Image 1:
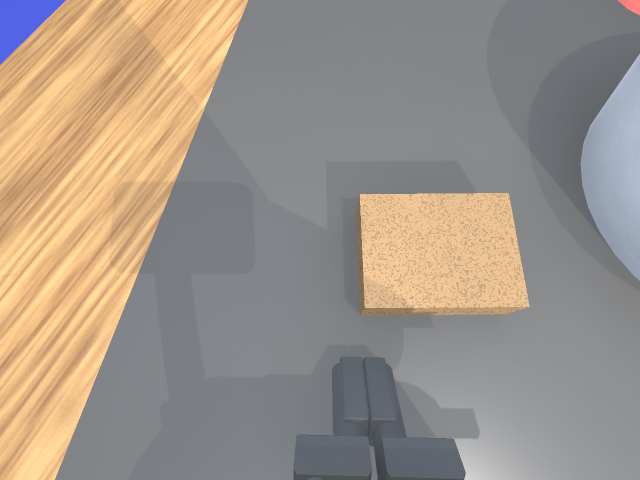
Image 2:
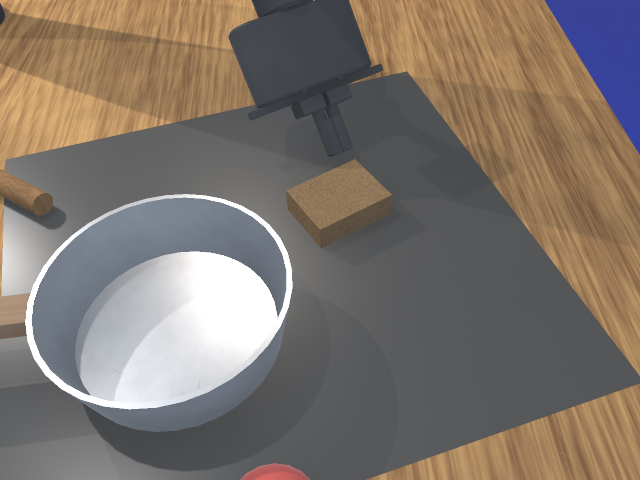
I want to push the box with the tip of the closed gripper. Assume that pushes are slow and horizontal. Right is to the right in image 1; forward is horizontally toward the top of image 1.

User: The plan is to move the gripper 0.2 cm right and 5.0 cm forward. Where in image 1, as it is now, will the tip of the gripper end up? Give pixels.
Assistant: [363, 248]

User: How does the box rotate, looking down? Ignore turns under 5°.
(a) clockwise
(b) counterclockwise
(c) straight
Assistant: a

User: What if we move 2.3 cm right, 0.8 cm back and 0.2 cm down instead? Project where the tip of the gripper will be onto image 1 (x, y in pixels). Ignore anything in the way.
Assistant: [418, 389]

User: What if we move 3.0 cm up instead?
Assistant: [370, 368]
